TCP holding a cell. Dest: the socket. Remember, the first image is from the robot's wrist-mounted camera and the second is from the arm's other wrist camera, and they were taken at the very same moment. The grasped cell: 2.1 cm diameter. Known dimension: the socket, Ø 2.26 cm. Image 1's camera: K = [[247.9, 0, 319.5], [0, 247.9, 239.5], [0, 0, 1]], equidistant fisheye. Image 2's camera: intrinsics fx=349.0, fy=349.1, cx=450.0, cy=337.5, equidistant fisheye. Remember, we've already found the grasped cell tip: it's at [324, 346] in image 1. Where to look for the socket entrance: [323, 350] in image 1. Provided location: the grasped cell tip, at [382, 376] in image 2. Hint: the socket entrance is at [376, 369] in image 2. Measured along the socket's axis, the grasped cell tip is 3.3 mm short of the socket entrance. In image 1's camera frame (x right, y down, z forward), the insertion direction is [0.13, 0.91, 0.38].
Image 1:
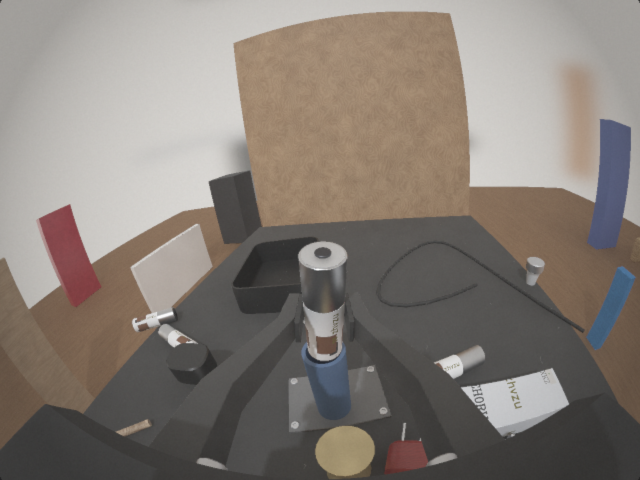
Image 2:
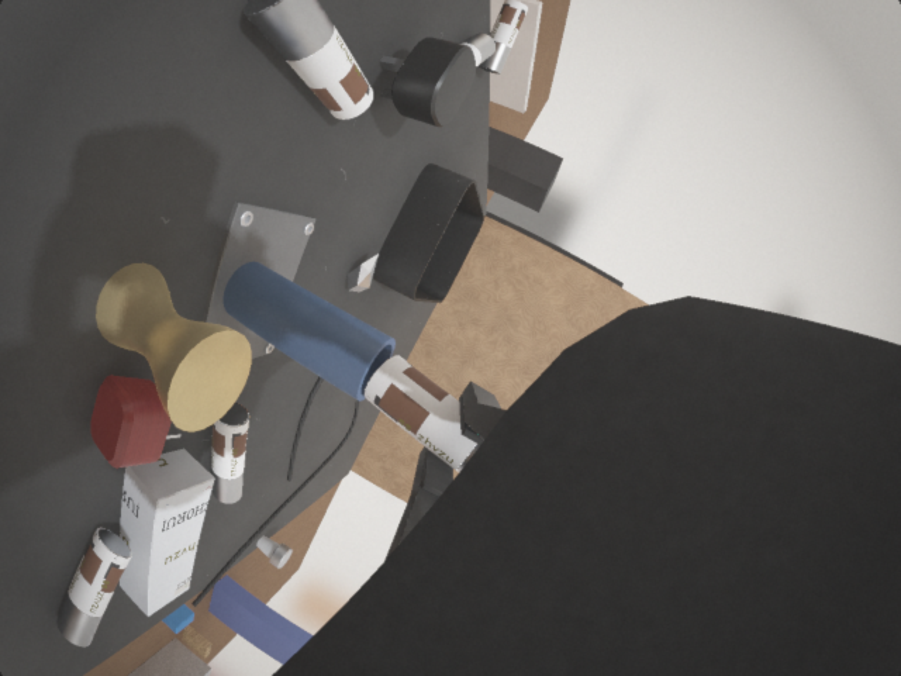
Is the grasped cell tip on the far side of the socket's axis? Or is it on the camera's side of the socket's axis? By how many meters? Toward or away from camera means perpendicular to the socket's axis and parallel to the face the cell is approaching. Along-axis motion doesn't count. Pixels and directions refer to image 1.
Camera's side, 0.0002 m
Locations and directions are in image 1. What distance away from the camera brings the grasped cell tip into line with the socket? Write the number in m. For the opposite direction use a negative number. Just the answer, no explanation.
0.0002
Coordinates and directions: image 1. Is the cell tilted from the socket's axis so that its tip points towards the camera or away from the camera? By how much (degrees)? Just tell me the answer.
Away, 10°
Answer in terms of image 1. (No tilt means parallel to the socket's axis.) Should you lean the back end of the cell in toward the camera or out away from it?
away
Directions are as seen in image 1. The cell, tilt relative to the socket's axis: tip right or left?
Left
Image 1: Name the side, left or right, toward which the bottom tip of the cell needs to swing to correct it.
right
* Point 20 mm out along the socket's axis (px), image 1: [319, 327]
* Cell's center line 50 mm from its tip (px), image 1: [323, 288]
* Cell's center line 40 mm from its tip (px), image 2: [465, 441]
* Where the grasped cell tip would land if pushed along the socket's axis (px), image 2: [375, 372]
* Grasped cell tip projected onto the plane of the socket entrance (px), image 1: [325, 350]
